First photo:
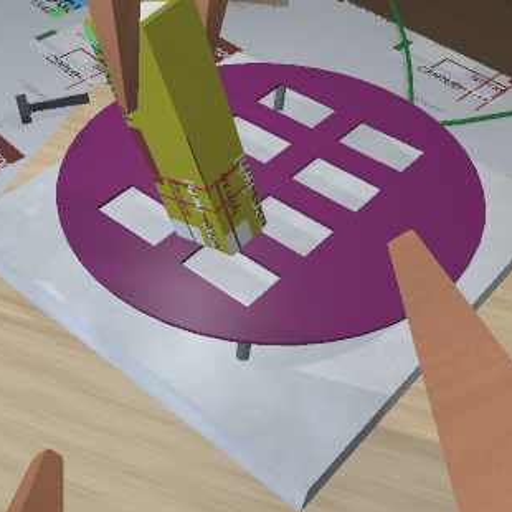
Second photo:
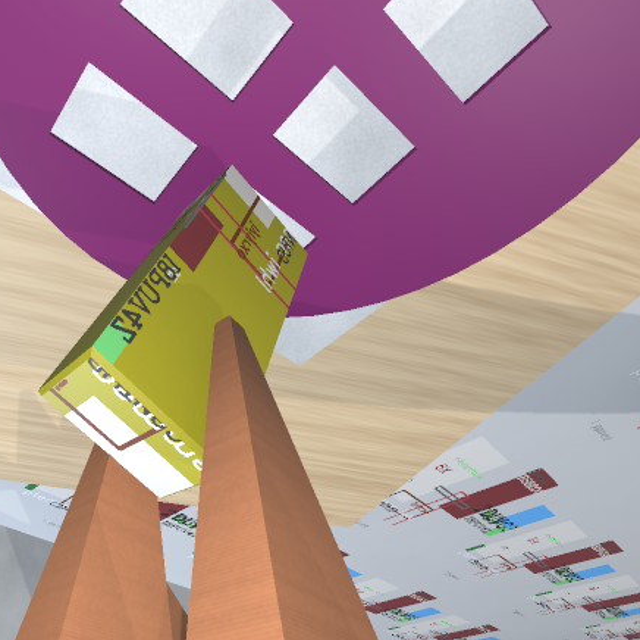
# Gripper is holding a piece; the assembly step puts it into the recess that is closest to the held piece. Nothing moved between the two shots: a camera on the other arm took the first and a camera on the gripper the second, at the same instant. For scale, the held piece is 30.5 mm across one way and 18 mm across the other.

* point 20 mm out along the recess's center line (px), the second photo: (262, 275)
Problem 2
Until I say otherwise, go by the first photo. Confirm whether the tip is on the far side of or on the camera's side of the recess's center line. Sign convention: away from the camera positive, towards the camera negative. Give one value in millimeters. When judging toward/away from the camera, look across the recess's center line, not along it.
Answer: 8.2
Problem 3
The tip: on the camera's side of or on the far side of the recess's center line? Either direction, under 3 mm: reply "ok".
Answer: far side
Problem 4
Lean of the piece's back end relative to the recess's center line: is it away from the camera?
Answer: yes
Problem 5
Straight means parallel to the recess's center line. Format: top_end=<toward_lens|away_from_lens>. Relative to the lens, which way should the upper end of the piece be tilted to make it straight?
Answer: top_end=toward_lens
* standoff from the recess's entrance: 10.2 mm
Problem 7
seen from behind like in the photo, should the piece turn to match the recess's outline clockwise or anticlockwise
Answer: anticlockwise
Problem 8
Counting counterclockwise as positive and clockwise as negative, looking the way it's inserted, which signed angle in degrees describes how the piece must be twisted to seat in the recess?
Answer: 4.3°
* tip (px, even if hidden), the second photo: (246, 229)
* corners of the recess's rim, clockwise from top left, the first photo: (179, 262), (215, 234), (282, 276), (247, 306)
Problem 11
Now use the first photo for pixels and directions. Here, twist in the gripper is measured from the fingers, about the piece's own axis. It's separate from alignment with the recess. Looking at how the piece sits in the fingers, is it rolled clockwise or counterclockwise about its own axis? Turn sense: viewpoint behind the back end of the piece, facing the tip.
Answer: counterclockwise
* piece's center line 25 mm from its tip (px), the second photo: (220, 275)
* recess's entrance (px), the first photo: (230, 269)
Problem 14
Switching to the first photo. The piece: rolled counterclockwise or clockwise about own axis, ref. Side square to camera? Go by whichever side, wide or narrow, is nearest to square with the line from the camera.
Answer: counterclockwise
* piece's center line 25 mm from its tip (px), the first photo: (198, 172)
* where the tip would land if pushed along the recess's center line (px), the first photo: (220, 252)
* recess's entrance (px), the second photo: (254, 234)
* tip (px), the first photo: (221, 232)
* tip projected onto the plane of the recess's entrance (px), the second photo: (243, 209)
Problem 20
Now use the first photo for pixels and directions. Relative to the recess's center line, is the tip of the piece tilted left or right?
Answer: right
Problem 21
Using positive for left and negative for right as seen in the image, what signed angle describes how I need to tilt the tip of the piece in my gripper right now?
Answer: 20.5°
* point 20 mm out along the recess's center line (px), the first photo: (233, 227)
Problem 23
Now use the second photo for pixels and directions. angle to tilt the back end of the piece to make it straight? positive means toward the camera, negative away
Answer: -11.0°
